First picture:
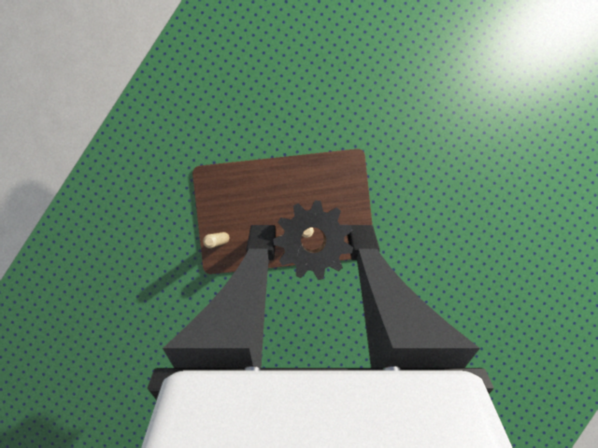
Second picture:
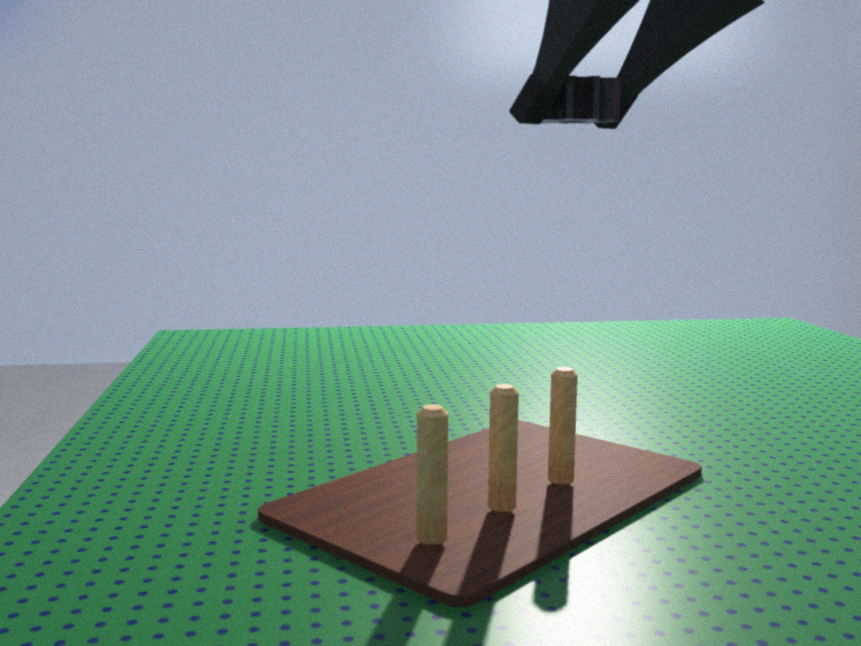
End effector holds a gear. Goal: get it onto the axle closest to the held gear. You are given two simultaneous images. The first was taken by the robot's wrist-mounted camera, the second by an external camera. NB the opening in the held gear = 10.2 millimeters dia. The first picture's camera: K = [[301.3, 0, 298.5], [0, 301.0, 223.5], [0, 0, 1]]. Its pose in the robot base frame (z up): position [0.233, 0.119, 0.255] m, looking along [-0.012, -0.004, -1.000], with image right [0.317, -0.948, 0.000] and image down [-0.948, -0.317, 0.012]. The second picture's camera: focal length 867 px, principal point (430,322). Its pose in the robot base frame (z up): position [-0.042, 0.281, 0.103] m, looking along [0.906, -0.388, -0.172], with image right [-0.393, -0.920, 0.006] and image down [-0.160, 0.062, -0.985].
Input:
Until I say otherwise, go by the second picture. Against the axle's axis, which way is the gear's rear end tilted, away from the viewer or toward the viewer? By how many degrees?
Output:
0.0°
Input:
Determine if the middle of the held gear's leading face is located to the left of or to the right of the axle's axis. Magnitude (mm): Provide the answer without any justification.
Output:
Right, 0.1 mm
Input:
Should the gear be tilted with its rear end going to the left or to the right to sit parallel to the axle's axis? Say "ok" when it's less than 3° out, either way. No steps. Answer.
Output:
ok
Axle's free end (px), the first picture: (306,231)
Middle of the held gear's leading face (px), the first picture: (312,238)
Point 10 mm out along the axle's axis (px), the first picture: (307,231)
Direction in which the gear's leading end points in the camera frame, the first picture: [0.00, -0.01, 1.00]
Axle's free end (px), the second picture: (564,368)
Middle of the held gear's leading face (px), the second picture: (572,121)
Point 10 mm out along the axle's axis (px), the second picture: (565,342)
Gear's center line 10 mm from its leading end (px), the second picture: (573,92)
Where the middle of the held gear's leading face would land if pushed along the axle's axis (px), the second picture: (564,368)
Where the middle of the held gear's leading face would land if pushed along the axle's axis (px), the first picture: (306,231)
